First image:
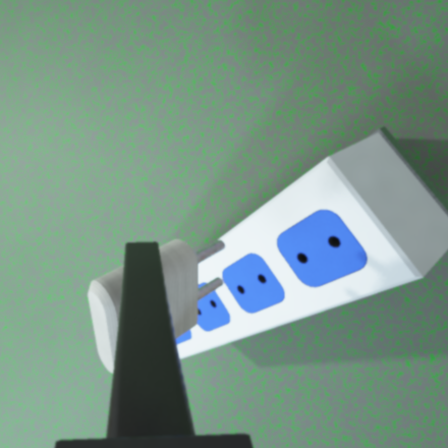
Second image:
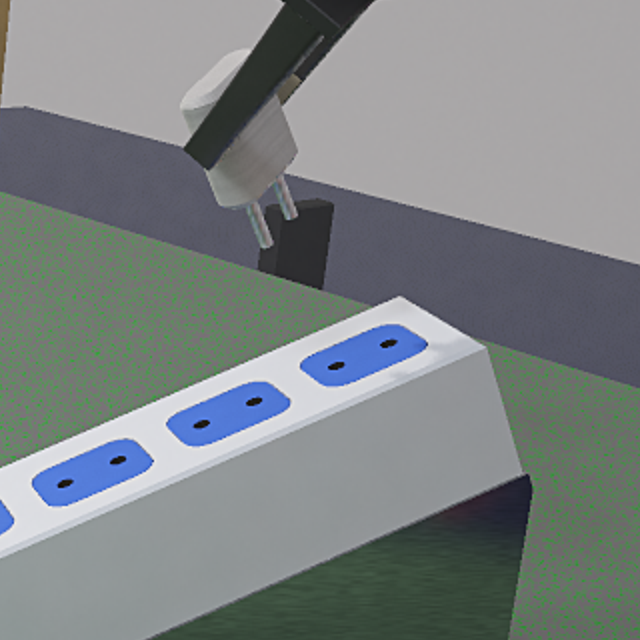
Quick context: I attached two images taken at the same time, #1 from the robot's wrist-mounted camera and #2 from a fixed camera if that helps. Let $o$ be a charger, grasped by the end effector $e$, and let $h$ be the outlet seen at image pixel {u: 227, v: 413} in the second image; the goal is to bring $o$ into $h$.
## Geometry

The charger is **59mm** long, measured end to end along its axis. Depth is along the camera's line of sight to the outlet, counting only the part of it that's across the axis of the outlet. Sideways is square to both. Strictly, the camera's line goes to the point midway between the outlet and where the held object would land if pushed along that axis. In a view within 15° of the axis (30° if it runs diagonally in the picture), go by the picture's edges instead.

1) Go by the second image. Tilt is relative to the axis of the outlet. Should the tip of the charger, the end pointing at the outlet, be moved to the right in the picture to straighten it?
No

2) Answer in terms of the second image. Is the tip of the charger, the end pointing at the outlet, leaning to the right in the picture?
Yes

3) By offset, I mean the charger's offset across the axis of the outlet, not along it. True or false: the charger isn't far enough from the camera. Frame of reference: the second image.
False

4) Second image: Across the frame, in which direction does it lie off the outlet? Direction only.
right

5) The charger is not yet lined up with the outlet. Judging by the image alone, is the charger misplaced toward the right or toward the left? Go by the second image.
Toward the right

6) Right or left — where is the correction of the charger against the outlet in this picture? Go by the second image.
Left

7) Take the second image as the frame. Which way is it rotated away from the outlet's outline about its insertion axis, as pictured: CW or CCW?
CCW

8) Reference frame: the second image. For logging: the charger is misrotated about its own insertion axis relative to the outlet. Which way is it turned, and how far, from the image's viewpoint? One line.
counterclockwise 39.4 degrees

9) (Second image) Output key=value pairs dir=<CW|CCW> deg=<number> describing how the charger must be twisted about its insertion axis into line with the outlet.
dir=CW deg=39.4
